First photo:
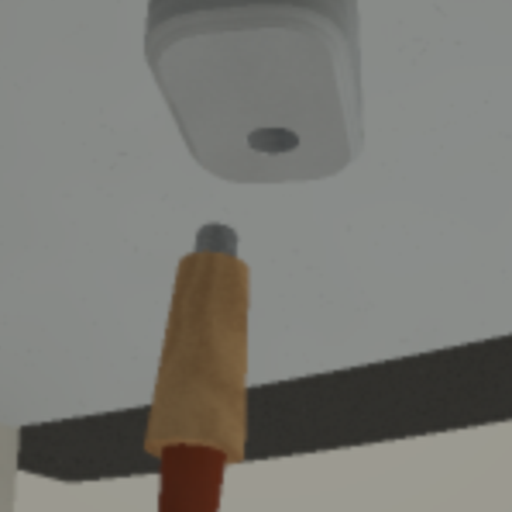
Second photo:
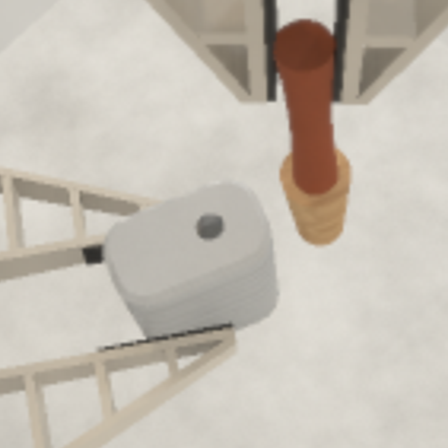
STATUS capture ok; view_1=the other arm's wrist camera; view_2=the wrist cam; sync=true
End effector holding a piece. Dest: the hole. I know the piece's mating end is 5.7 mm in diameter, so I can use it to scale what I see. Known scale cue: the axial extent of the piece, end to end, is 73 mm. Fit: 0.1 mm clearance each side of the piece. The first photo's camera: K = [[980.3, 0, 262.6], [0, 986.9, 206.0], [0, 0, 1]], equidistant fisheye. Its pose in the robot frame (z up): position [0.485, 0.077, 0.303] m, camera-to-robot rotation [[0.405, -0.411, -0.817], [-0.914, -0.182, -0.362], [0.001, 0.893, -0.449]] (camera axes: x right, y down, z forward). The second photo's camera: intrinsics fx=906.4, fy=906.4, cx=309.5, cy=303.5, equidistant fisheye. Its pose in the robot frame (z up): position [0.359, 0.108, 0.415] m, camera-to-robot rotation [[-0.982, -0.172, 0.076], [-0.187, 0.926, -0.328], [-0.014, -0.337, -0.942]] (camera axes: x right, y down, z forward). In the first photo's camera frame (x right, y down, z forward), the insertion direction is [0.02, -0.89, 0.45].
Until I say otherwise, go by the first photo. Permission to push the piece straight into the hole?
Not yet. Swing the piece's back end 4° to the right and 3° away from the viewer, pivoting on its tip. Move the piece 6.5 mm to the right and 22.1 mm toward the viewer. Then push it straight in.
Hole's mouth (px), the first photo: (272, 141)
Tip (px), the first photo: (217, 232)
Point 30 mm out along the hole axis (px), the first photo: (269, 394)
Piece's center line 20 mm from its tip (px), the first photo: (202, 372)
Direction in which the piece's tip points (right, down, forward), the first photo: [0.08, -0.87, 0.49]
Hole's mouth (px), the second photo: (209, 226)
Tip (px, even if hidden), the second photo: (320, 232)
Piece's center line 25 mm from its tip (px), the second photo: (316, 185)
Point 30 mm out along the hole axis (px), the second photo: (191, 159)
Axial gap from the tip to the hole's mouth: 1.5 mm
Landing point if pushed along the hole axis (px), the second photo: (320, 235)
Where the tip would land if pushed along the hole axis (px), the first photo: (218, 222)
